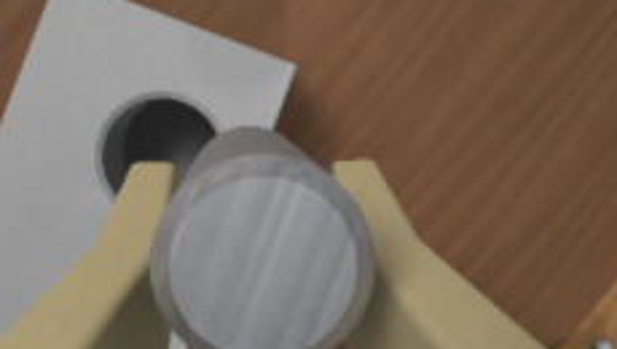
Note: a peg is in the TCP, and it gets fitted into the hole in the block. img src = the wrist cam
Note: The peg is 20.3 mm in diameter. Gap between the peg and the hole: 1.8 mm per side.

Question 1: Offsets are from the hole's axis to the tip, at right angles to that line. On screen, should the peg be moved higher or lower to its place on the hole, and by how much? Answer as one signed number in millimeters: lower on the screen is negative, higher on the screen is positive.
+2.8 mm
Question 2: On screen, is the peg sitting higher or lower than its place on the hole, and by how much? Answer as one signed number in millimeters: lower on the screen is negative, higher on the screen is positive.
-2.8 mm
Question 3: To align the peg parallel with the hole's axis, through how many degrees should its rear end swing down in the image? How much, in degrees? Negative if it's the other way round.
0
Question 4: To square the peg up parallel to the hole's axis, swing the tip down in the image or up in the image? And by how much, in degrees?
0°
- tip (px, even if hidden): (249, 184)
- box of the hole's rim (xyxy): [101, 97, 222, 218]
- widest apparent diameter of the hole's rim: 122 px
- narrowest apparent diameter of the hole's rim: 120 px
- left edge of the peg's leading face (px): (201, 184)
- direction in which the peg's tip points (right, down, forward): [0.00, 0.13, 0.99]
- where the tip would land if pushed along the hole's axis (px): (247, 173)
